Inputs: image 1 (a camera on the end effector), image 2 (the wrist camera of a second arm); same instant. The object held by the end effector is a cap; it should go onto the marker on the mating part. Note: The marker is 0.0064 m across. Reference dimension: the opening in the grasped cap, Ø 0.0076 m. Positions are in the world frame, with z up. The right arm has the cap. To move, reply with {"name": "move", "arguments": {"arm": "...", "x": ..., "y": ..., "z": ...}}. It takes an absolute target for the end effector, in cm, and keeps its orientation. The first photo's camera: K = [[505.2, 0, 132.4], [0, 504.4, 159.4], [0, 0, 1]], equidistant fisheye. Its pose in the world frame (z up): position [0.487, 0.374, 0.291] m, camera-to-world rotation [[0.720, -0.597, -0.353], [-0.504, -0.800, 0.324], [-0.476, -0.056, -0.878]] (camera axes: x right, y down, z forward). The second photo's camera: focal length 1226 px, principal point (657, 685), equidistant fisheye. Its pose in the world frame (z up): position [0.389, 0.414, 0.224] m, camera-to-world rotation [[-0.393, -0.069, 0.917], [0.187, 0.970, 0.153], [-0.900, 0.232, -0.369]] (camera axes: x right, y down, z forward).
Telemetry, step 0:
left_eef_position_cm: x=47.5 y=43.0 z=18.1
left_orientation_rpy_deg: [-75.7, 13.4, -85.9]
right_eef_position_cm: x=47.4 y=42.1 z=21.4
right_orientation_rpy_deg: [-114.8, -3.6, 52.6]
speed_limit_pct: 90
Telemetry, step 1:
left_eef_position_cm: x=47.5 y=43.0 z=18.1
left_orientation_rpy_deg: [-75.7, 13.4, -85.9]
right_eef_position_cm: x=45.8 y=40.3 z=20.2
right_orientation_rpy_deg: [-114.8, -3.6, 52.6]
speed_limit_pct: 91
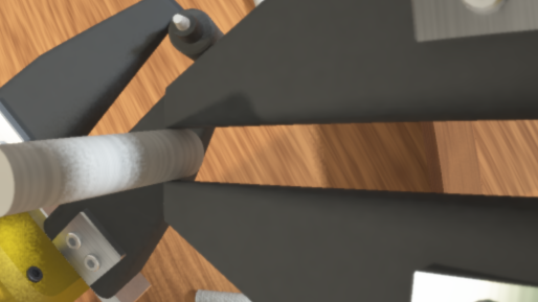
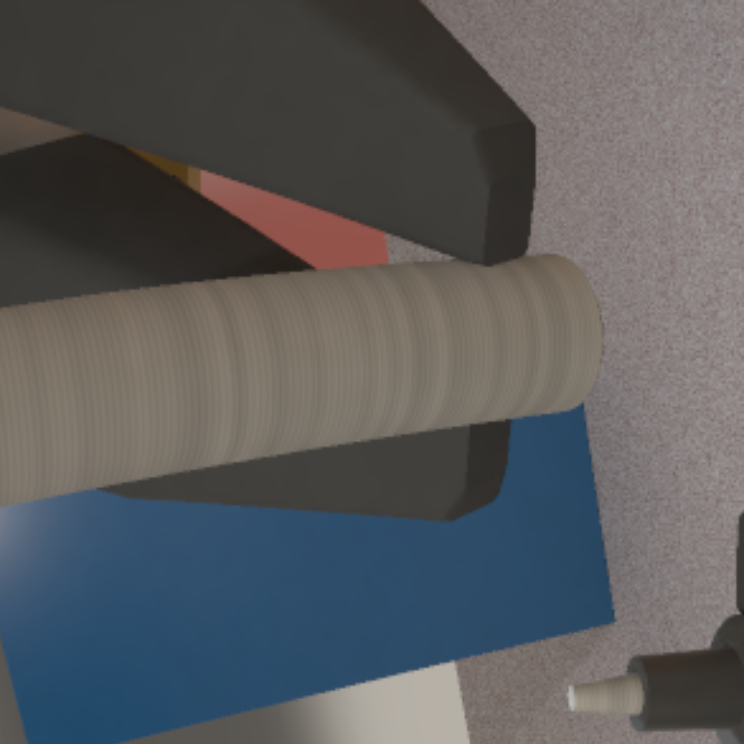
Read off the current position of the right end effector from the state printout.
x=45.8 y=40.3 z=20.2

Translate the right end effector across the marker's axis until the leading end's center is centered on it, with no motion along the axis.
{"name": "move", "arguments": {"arm": "right", "x": 47.4, "y": 42.7, "z": 20.5}}

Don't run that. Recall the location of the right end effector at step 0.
x=47.4 y=42.1 z=21.4

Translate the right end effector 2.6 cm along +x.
{"name": "move", "arguments": {"arm": "right", "x": 48.4, "y": 40.3, "z": 20.2}}
